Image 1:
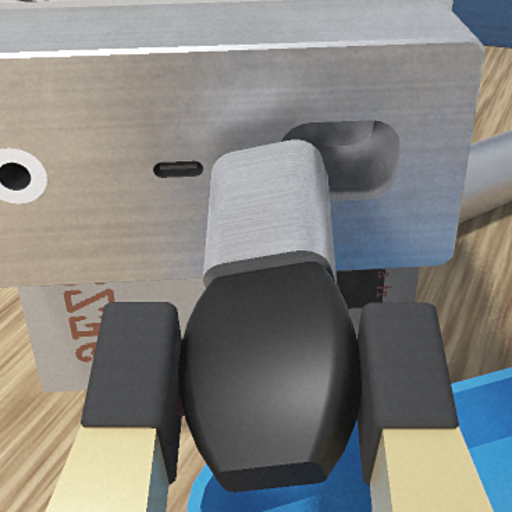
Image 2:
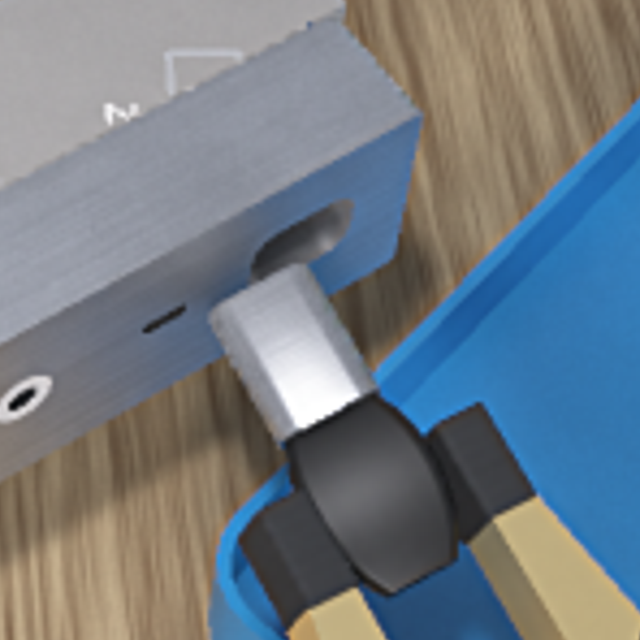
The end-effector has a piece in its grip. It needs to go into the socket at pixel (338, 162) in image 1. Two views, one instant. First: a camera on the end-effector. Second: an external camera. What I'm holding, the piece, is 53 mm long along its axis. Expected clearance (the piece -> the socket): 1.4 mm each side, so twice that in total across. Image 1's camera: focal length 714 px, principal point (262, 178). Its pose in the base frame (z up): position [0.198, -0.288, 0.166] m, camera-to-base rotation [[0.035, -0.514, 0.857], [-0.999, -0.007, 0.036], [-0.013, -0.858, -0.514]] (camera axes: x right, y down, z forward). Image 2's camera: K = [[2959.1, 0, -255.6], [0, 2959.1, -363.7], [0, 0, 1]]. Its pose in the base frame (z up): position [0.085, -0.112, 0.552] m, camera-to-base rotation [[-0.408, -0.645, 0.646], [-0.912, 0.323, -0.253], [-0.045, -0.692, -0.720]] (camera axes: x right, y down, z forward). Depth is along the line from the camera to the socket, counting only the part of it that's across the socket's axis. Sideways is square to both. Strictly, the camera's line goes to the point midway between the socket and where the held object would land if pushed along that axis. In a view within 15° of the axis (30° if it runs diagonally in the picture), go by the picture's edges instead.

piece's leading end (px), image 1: (270, 173)
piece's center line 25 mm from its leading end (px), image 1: (270, 289)
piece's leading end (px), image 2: (257, 292)
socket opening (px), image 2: (301, 243)
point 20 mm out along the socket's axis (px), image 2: (373, 330)
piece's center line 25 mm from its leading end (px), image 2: (332, 423)
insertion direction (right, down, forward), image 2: [-0.50, -0.61, 0.62]
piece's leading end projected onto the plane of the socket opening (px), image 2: (242, 274)
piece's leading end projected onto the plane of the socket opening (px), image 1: (268, 161)

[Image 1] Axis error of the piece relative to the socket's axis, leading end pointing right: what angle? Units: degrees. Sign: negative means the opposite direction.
7

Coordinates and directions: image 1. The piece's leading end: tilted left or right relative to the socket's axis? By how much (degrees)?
7° right

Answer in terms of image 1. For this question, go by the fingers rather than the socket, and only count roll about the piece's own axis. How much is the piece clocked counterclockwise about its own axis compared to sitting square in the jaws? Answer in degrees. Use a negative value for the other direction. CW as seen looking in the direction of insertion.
15

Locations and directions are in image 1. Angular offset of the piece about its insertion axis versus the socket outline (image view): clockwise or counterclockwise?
counterclockwise

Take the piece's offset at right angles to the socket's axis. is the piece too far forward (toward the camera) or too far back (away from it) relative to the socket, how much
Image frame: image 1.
too far forward, 3.5 mm

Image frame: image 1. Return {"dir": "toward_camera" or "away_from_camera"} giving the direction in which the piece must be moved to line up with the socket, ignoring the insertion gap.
{"dir": "away_from_camera"}

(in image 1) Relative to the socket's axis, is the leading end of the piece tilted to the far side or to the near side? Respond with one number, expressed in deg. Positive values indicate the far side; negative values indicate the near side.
-12

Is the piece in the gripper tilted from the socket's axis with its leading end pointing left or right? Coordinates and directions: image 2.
right

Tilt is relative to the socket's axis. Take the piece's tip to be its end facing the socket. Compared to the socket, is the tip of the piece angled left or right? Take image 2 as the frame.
Right.

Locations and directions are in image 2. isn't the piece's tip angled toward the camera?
yes
